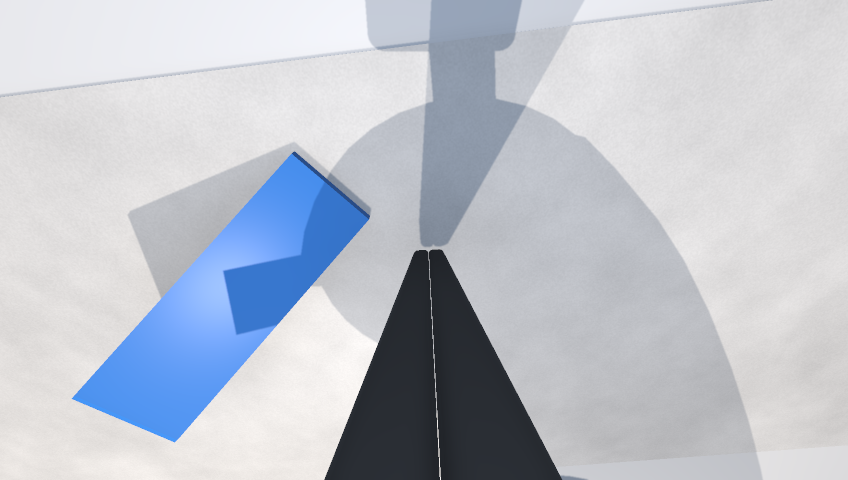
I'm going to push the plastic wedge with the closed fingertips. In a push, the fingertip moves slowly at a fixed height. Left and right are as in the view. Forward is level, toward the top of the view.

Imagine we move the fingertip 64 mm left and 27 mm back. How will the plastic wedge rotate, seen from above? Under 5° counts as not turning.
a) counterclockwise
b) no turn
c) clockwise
b

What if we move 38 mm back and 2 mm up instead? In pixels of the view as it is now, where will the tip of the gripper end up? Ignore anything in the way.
[428, 342]
